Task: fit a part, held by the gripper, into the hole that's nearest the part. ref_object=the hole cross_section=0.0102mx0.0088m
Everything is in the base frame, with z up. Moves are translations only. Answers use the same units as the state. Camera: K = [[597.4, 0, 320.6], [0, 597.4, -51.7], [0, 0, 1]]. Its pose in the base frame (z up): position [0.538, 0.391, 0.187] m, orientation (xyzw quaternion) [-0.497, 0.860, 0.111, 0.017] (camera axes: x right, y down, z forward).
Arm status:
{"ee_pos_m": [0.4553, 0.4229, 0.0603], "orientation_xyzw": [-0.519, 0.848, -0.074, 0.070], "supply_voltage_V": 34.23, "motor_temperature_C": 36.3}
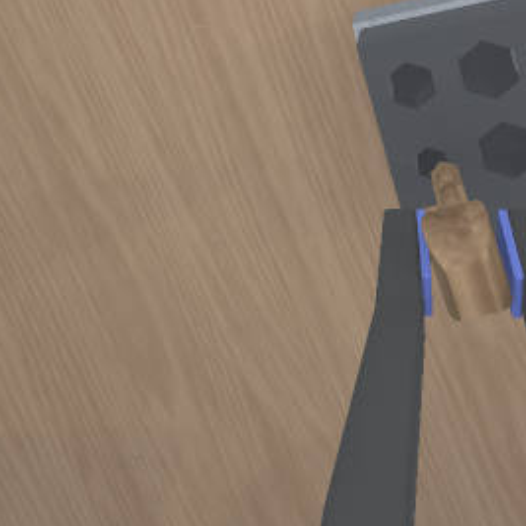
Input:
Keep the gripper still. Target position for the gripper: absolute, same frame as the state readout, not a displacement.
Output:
[0.4553, 0.4229, 0.0603]
